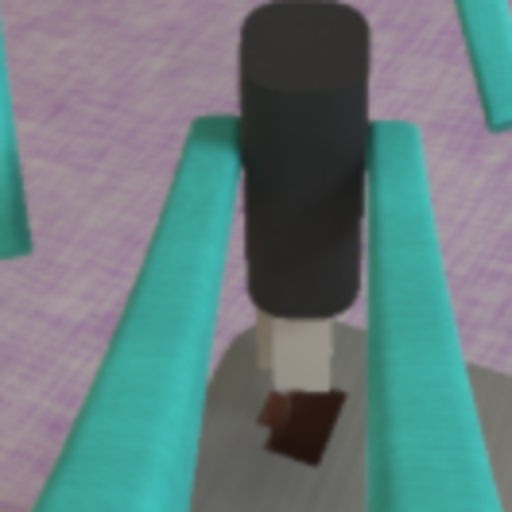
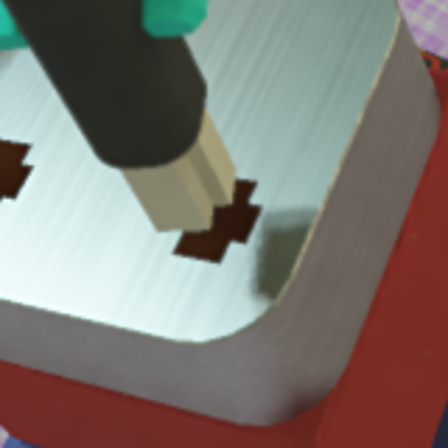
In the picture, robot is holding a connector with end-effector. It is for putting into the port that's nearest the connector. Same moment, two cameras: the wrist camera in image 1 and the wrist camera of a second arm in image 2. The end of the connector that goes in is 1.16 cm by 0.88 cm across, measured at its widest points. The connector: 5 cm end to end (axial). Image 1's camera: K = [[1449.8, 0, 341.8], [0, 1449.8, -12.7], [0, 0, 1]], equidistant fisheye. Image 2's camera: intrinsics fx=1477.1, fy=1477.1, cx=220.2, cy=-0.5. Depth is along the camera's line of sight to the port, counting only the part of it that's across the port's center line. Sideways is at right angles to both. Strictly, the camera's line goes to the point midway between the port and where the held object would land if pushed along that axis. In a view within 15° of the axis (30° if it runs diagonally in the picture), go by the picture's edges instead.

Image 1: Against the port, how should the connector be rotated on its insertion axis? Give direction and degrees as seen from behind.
Clockwise 17°

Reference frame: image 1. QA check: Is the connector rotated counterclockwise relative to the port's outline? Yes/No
Yes

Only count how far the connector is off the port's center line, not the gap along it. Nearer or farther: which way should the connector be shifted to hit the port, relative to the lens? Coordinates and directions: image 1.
Nearer

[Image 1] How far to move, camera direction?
2.8 mm toward the camera.

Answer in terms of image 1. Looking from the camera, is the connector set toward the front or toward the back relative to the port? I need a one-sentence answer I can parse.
It is set toward the back.

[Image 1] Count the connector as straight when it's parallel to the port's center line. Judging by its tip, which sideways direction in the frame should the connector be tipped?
Left

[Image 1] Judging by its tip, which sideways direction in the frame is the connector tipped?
Right

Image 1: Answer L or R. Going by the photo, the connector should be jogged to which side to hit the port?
R
